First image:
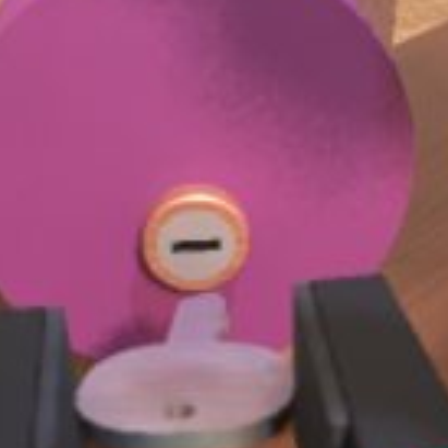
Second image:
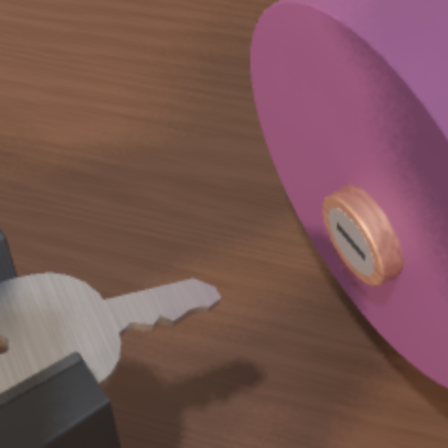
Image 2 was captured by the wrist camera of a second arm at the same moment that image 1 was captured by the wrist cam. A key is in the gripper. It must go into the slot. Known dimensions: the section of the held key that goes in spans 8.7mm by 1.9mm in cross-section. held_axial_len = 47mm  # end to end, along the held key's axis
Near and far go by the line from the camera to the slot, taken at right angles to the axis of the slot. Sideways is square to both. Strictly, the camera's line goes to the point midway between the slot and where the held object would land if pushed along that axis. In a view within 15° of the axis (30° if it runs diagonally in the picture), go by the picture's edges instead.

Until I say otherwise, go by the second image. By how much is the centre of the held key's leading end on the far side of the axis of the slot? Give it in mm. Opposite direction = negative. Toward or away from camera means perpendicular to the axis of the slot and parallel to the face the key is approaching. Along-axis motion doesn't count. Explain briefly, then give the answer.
The second image: tip at [217, 295], slot at [351, 241]
The first image: tip at [210, 299], slot at [196, 246]
Let g be the gap along the axis, d the offset away from the second image's camera, and s the offset downward in the second image
s ≈ -3.5 mm
In the second image it looks 26.2 mm out along the axis: 0.94 g + 0.35 d = 26.2
In the first image it looks 8.4 mm out along the axis: 0.5 g + 0.73 d + 0.47 s = 8.4
Solving: g = 30.5 mm, d = -7.2 mm
Final answer: -7.2
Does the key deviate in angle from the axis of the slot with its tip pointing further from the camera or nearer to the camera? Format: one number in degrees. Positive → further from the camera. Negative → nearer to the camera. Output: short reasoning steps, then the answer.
If it were straight, the key would be seen about 75° from end-on
It's seen about 68° from end-on
Its rear end leans 75 - 68 = 7° nearer to the camera, so its tip points further from the camera
Final answer: +7
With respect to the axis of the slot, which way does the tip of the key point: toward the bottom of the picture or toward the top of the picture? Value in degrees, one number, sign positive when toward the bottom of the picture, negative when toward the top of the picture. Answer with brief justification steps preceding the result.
Tip at [217, 295]
30 mm back along its center line: [62, 334]
If it were straight, that would be at [73, 376]
The difference has a component of 42.2 px toward the top of the picture
At about 5.79 px/mm, that's 42.2 / 5.79 = 7.3 mm
Its rear end leans asin(7.3 / 30) = 14° that way, so its tip points toward the bottom of the picture
Final answer: +14
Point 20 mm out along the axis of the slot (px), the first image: [204, 306]
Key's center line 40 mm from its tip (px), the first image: [181, 415]
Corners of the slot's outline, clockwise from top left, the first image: [171, 241], [220, 238], [220, 250], [171, 253]
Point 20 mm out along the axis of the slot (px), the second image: [265, 290]
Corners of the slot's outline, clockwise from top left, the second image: [337, 221], [365, 255], [364, 261], [336, 228]
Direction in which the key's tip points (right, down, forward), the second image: [0.92, -0.14, 0.37]
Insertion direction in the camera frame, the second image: [0.86, -0.41, 0.31]
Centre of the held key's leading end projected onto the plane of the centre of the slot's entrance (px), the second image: [353, 218]
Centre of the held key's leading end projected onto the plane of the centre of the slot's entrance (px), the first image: [196, 205]
